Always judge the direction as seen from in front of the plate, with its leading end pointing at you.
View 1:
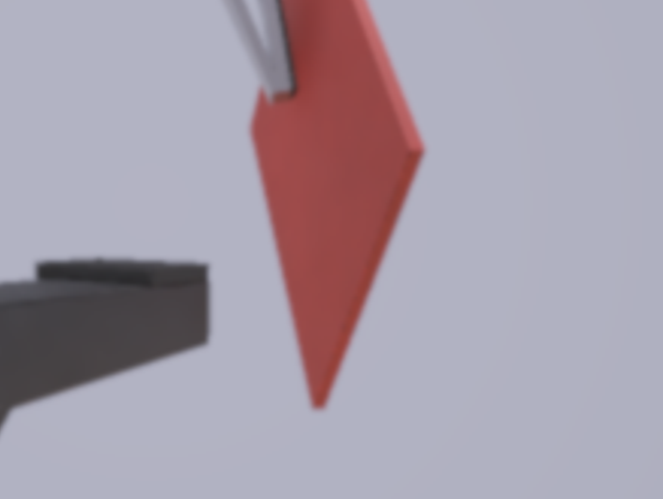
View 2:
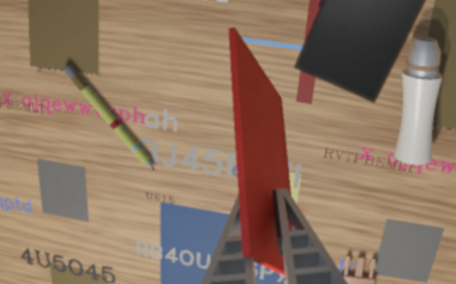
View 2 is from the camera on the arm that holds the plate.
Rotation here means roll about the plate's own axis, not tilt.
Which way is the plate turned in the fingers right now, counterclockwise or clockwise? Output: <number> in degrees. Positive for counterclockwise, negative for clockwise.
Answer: -16.0
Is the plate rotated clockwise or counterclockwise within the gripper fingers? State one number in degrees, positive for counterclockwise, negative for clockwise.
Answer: -16.0
